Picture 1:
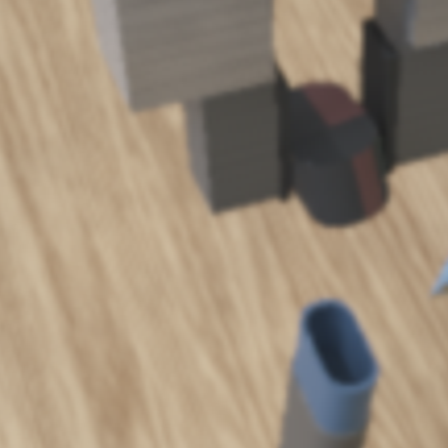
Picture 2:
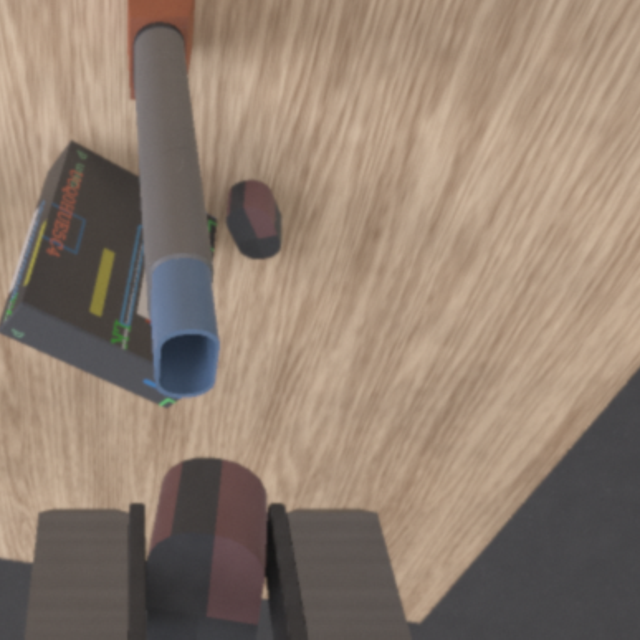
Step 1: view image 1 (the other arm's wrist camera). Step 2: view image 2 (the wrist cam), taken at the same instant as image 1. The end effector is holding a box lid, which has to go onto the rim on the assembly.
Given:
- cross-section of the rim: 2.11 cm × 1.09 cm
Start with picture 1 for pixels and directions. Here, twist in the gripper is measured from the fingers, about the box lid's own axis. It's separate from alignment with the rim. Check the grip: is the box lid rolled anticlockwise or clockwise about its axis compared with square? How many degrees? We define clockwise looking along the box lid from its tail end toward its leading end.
Clockwise, 1 deg
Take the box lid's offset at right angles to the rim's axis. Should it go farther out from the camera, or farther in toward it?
Farther in toward the camera, 10 mm.
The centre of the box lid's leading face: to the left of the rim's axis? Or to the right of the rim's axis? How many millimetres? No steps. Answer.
Left, 5 mm
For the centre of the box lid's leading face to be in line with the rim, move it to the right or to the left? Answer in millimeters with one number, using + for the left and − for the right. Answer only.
-5
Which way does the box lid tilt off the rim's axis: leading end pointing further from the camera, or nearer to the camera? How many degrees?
Nearer, 11 deg
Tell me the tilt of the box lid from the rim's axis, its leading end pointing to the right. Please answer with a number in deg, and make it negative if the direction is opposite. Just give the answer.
+19
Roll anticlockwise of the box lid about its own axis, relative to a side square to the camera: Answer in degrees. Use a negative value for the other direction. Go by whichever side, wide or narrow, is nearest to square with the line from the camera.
+12
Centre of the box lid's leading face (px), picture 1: (337, 184)
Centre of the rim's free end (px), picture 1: (339, 344)
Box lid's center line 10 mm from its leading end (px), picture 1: (324, 136)
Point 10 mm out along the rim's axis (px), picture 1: (345, 314)
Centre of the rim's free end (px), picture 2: (186, 365)
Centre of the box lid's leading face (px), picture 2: (210, 523)
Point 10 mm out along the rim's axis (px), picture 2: (191, 415)
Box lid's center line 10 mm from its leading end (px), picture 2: (204, 583)
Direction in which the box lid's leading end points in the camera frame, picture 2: [0.17, -0.47, 0.86]
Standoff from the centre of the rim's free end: 34 mm
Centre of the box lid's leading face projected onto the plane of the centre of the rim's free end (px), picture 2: (190, 328)
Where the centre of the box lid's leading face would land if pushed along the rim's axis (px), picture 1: (318, 298)
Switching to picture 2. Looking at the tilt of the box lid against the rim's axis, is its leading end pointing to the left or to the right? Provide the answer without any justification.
Right
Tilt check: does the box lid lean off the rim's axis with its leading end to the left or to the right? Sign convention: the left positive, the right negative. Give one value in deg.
-10
